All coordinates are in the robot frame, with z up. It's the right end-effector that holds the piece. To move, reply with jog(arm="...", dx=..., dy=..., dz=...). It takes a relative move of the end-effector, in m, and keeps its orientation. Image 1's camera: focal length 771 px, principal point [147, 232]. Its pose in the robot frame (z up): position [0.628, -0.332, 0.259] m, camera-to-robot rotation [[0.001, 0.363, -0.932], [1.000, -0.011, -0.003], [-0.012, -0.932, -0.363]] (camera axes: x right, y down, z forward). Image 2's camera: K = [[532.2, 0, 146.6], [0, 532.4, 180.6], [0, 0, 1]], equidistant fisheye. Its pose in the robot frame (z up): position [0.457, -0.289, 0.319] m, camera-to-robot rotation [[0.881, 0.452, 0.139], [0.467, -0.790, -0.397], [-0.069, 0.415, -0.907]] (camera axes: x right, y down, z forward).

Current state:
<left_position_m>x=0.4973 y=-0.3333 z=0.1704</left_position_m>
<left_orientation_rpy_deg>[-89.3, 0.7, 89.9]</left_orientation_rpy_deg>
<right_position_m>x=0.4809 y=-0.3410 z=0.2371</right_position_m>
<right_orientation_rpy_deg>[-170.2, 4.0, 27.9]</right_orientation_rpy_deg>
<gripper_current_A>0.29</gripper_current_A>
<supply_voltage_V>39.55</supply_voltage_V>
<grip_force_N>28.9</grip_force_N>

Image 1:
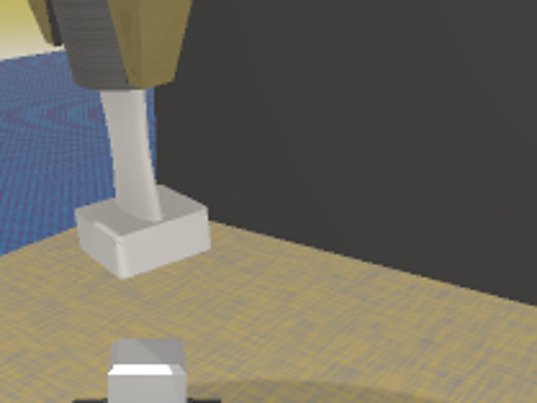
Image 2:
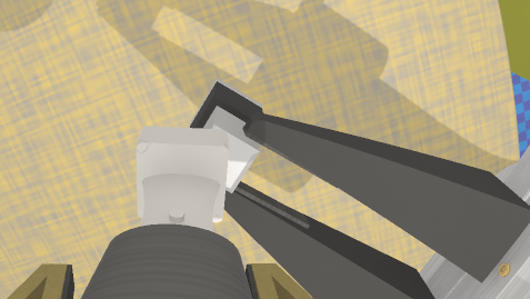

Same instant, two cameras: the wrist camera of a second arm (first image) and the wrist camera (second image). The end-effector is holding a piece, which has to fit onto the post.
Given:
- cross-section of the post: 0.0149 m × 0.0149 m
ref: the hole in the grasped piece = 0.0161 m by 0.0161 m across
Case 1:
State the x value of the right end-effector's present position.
0.4809 m
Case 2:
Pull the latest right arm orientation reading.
[-170.2, 4.0, 27.9]
